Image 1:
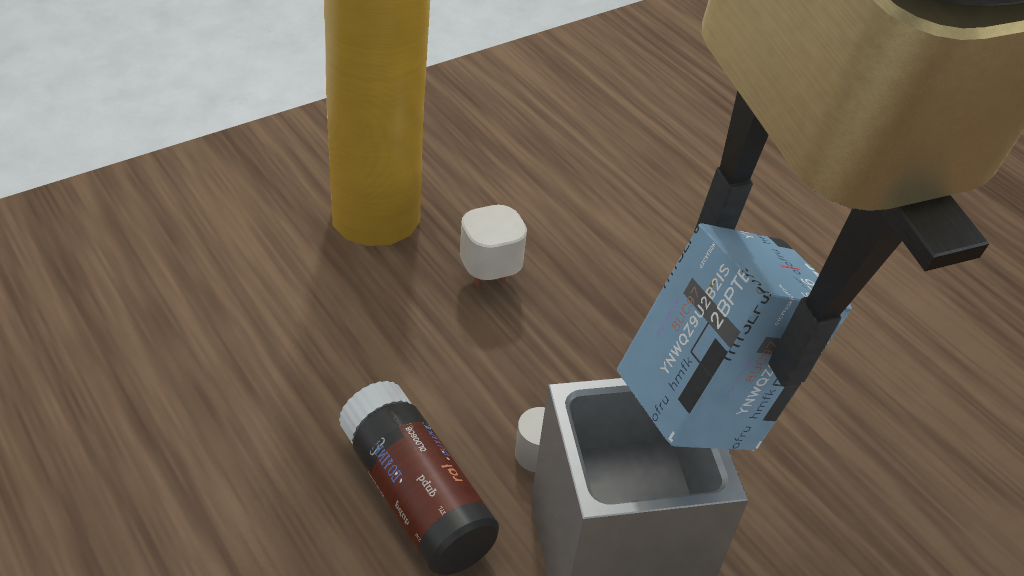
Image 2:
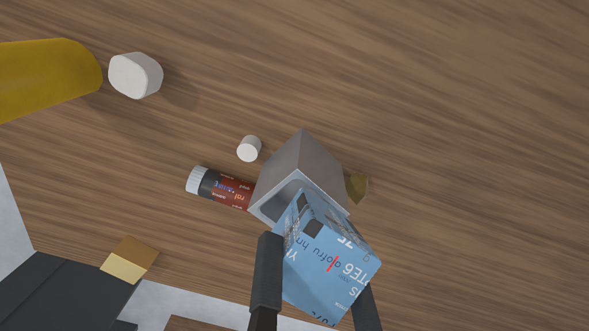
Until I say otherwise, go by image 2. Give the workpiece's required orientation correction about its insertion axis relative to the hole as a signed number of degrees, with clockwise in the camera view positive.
11°
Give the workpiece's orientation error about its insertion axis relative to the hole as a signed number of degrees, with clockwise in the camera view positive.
-11°
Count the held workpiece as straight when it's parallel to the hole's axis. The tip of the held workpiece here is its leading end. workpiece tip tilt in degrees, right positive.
-6
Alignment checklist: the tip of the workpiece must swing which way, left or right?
right
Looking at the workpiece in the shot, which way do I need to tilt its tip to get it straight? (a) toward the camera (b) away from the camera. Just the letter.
a
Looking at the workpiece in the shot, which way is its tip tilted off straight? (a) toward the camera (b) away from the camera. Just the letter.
b
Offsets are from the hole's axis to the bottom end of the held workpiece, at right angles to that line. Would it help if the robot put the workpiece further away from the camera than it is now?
Yes
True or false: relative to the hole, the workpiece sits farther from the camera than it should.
False
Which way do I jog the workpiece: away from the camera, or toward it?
away
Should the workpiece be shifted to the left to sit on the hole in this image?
Yes
